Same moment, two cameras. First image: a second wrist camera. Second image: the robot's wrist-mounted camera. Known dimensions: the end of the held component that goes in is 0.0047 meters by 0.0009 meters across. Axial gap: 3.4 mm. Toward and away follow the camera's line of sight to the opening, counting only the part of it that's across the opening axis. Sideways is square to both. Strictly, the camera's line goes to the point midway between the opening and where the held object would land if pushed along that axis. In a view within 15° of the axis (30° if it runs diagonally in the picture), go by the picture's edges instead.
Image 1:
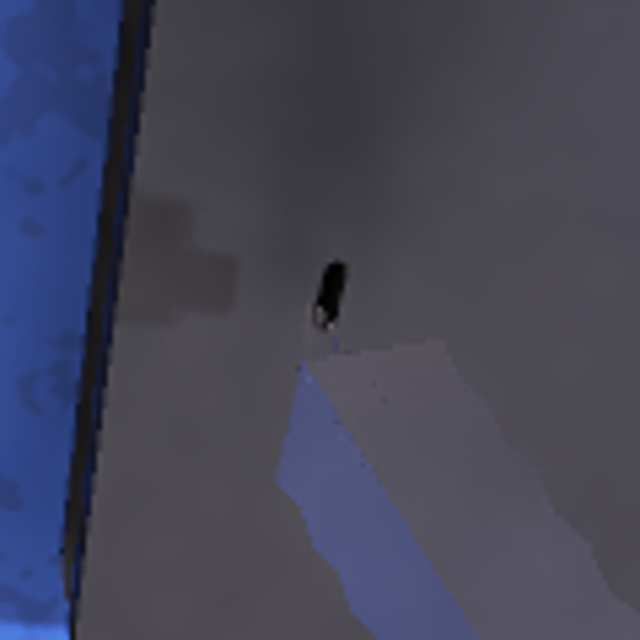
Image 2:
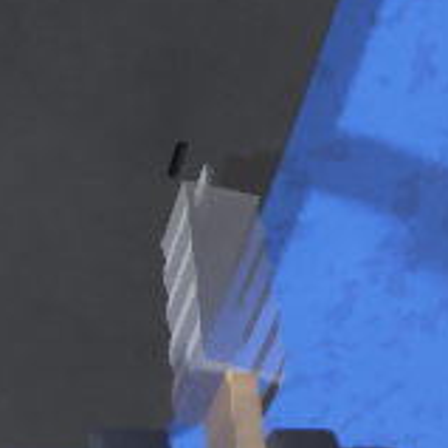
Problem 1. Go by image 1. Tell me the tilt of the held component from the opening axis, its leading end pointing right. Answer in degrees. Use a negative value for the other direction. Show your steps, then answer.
Leading end at (306, 331)
20 mm back along its center line: (446, 550)
If it were straight, that would be at (362, 558)
The difference has a component of 83.6 px right
At about 18.88 px/mm, that's 83.6 / 18.88 = 4.4 mm
Its rear end leans asin(4.4 / 20) = 13° that way, so its leading end points left
Answer: -13
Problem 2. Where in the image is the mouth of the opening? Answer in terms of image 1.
(330, 296)
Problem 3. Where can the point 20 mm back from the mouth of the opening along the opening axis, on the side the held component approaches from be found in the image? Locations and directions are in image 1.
(387, 514)
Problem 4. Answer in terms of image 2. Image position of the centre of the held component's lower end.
(202, 179)
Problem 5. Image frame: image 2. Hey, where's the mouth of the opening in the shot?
(177, 160)
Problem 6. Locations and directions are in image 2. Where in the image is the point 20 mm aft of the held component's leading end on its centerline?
(219, 297)
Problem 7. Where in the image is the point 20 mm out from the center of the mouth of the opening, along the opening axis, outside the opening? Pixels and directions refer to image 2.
(233, 278)
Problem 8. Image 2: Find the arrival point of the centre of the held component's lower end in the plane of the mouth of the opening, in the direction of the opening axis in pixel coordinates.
(193, 160)
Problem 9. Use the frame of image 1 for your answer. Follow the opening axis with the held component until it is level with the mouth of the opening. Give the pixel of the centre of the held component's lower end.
(297, 297)
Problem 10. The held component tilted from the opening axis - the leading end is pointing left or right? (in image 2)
Right
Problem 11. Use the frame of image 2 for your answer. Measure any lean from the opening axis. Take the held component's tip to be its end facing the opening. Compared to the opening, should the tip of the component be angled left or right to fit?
Left.
